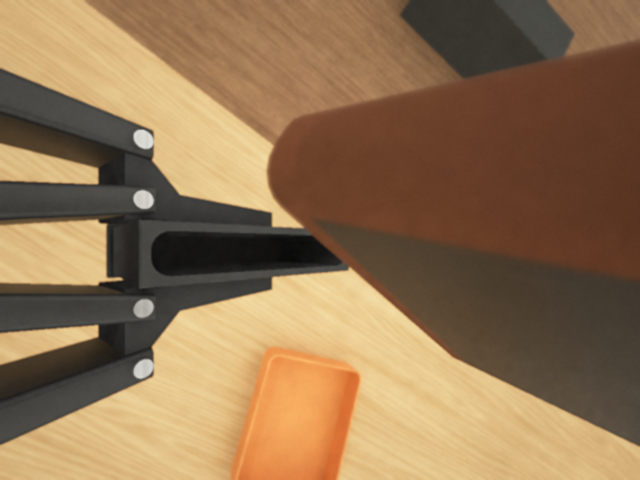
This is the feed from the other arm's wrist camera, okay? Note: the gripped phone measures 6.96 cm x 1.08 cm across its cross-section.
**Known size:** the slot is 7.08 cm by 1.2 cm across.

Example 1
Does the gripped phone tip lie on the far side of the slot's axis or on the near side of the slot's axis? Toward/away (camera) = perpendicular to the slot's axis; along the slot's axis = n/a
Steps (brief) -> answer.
Tip at (407, 281), slot at (271, 251)
Gap along the axis ≈ 54.5 mm
Pushed straight in, it lands at (254, 265)
Its miss has a component of 16.1 px to the near side
Scale that way ≈ 2.7 px/mm
Offset = 16.1 / 2.7 = 6.0 mm
Answer: Near side
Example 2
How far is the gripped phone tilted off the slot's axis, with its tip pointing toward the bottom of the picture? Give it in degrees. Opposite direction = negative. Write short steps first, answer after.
Tip at (407, 281)
20 mm back along its center line: (546, 326)
If it were straight, that would be at (549, 297)
The difference has a component of 30.5 px toward the bottom of the picture
At about 8.05 px/mm, that's 30.5 / 8.05 = 3.8 mm
Its tail end leans asin(3.8 / 20) = 11° that way, so its tip points toward the top of the picture
Answer: -11
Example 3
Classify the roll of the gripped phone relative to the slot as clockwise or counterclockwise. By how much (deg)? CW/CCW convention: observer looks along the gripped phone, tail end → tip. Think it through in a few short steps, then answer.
Across its tip, its midline runs from (397, 303) to (417, 261)
Matched to the slot, that would run from (403, 304) to (411, 258)
So it's rolled about 30° clockwise
Answer: Clockwise, 30°
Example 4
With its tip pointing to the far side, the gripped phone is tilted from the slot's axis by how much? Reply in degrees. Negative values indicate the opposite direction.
-1
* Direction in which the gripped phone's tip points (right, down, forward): [-0.64, -0.19, 0.74]
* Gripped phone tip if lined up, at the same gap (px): (425, 256)
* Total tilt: 11°
